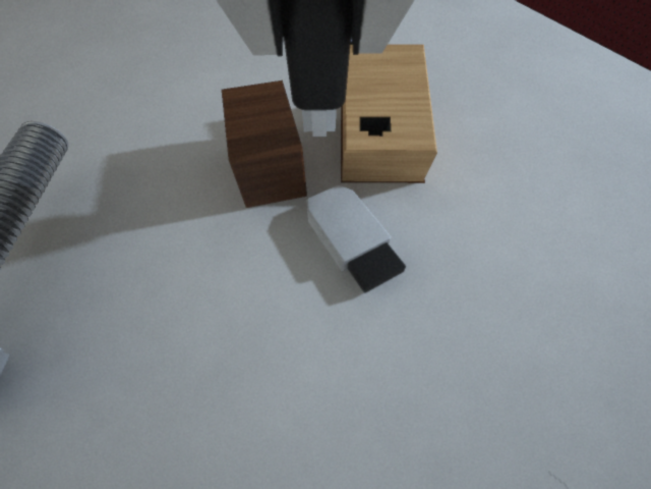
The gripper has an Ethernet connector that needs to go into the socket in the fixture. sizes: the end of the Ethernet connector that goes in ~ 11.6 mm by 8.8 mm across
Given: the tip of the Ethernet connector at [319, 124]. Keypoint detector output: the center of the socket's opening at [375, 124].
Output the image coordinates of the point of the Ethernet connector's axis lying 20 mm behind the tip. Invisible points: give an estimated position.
[318, 81]
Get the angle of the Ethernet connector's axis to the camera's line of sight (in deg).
39
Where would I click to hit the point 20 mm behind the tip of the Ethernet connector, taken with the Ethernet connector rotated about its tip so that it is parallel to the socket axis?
[316, 78]
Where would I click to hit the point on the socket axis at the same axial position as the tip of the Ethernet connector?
[377, 111]
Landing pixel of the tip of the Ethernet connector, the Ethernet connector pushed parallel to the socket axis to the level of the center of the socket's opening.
[320, 136]
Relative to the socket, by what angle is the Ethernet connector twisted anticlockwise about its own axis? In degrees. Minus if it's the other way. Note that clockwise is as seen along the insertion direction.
3
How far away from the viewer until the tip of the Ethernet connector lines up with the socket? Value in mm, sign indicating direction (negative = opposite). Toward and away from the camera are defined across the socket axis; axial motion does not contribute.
7
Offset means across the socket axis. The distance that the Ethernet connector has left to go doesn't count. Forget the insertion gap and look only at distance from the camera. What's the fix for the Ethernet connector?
Move it away from the camera.
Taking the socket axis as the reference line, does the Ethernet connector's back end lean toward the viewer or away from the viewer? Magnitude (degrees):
3 degrees toward
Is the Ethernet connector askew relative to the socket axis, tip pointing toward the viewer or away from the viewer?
away
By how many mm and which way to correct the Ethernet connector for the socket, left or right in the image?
21 mm right
